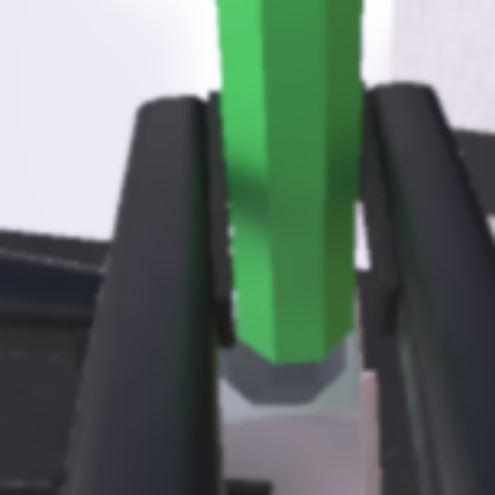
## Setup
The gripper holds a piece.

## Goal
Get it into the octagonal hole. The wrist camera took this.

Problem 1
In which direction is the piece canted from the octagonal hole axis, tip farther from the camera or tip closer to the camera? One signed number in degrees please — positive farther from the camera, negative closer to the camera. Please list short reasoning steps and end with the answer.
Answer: If it were straight, the piece would be seen about 35° from end-on
It's seen about 35° from end-on
Its rear end leans 35 - 35 = 0°
Final answer: 0
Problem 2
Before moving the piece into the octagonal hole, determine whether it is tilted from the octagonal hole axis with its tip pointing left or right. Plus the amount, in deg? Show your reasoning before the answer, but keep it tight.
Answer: Tip at [294, 316]
30 mm back along its center line: [290, 109]
If it were straight, that would be at [269, 110]
The difference has a component of 20.9 px right
At about 11.8 px/mm, that's 20.9 / 11.8 = 1.8 mm
Its rear end leans asin(1.8 / 30) = 3° that way, so its tip points left
Final answer: 3° left
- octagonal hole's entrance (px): [282, 350]
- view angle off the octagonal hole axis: 34°
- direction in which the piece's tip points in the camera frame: [-0.01, 0.71, 0.71]
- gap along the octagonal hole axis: 6.0 mm
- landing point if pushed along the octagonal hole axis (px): [298, 349]
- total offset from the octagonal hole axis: 1.7 mm
